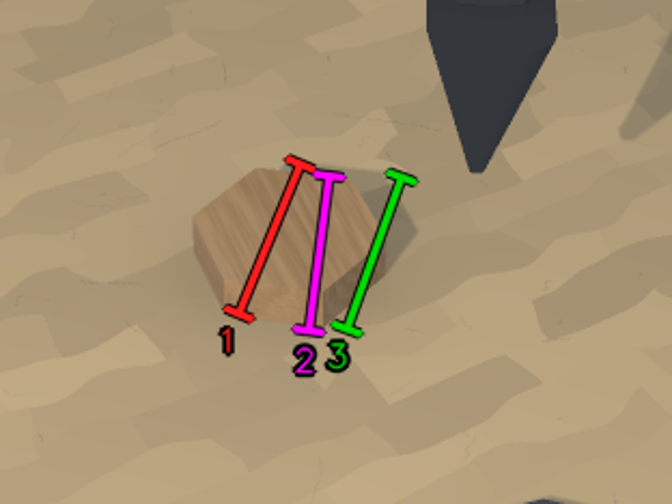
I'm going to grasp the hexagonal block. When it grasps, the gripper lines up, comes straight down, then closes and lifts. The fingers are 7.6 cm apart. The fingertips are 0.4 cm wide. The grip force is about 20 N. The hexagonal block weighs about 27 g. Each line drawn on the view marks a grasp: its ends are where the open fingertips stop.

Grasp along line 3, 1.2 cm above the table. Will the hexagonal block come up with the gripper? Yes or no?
No
